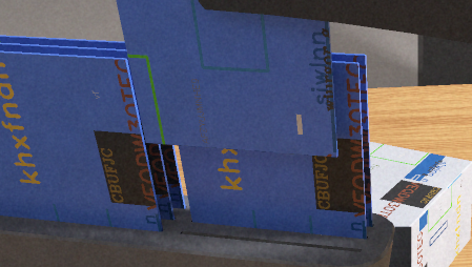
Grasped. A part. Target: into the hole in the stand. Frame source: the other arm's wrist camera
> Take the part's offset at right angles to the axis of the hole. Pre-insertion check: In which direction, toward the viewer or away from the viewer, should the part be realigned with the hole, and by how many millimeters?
Toward the viewer, 1.4 mm

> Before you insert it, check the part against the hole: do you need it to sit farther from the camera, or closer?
Closer

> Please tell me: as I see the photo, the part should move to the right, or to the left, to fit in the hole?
To the right

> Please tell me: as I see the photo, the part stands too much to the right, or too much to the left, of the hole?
Too much to the left

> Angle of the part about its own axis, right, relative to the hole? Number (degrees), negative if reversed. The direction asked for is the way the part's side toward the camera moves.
1
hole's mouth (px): [268, 241]
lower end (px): [240, 149]
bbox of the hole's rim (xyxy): [181, 231, 359, 251]
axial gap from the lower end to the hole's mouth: 28.6 mm
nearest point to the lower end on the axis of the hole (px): [257, 149]
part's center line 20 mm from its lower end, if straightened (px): [229, 77]
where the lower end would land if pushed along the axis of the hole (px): [252, 241]
